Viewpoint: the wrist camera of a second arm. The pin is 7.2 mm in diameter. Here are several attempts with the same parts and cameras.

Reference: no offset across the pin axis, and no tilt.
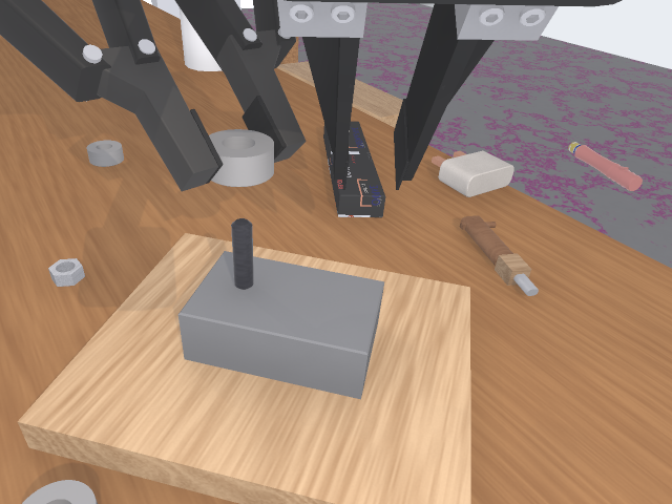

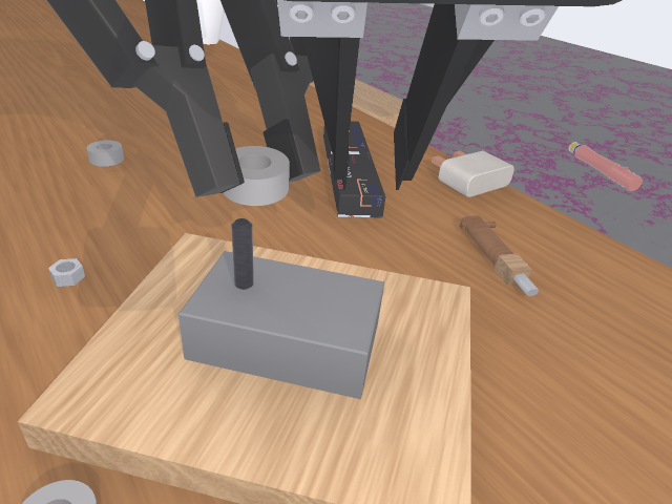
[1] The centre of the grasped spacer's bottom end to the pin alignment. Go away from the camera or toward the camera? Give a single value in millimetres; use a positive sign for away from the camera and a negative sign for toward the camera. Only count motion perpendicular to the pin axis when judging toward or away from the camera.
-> -1
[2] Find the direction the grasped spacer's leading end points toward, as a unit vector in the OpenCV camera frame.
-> [-0.08, 0.78, 0.62]

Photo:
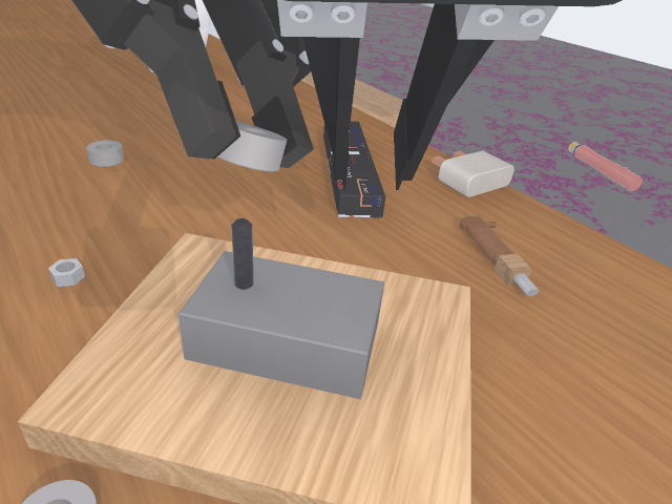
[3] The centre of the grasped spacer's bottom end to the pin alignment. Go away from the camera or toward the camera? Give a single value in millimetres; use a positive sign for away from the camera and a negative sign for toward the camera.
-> +2
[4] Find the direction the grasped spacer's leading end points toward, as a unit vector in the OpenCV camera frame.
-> [-0.30, 0.91, 0.28]

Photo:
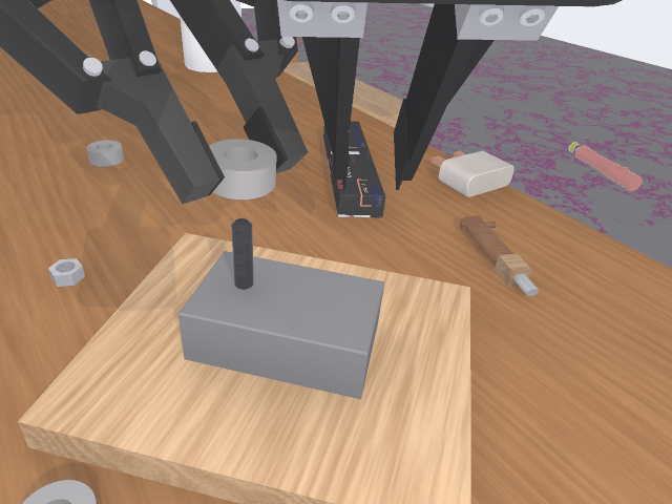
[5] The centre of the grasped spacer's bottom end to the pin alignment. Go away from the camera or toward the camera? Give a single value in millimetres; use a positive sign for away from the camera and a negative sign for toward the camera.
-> +3
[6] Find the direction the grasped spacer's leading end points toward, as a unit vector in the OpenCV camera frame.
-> [-0.11, 0.80, 0.59]

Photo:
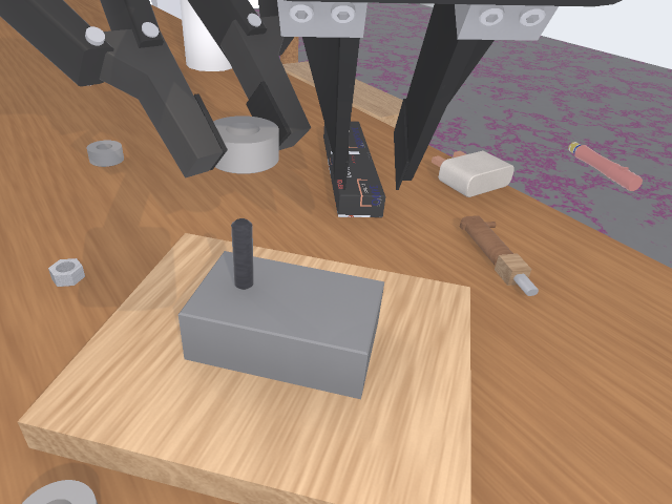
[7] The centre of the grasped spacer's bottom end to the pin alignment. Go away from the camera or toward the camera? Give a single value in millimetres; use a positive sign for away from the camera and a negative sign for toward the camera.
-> 0
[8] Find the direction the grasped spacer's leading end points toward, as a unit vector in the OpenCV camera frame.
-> [-0.07, 0.82, 0.57]

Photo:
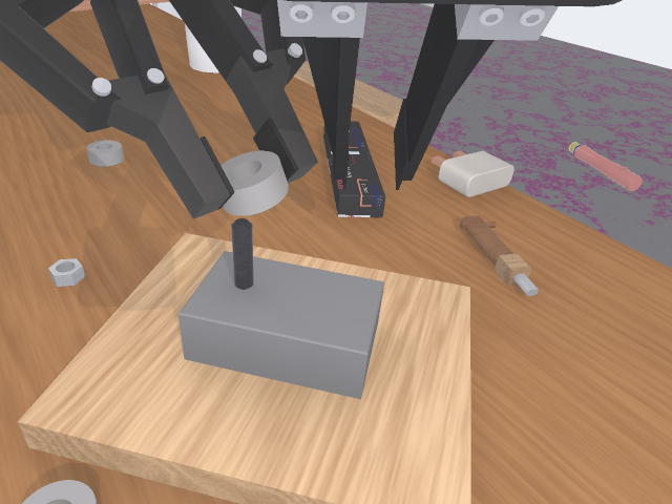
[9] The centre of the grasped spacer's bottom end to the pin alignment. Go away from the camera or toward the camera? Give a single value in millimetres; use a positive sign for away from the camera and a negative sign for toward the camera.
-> +5
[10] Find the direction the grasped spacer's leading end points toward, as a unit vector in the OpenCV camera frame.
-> [0.22, 0.75, 0.63]

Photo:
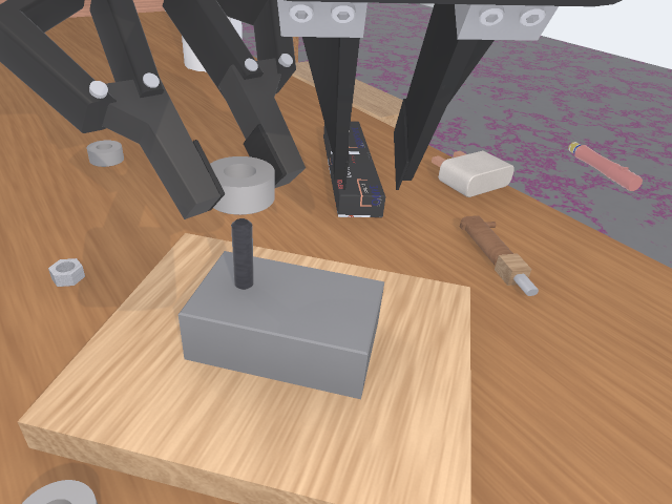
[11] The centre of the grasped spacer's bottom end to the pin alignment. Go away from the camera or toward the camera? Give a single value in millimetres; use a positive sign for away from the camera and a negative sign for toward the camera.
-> +1
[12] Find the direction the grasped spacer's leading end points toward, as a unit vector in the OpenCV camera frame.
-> [-0.07, 0.82, 0.57]

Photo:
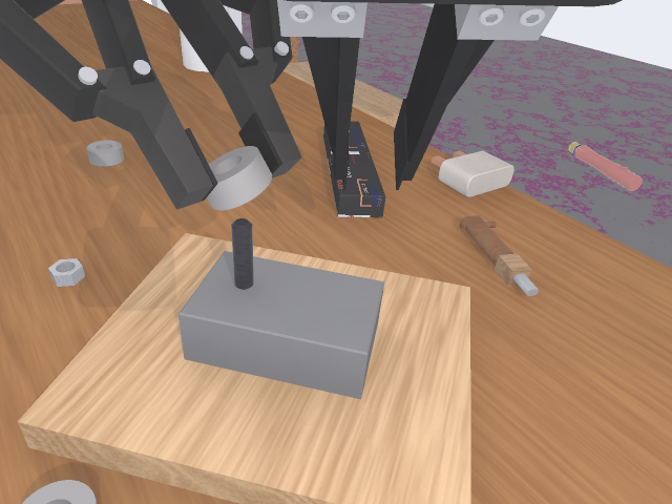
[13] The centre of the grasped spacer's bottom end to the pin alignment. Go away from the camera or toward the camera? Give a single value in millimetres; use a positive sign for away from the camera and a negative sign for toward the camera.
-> +2
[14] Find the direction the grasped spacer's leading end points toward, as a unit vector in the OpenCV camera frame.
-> [0.38, 0.75, 0.54]
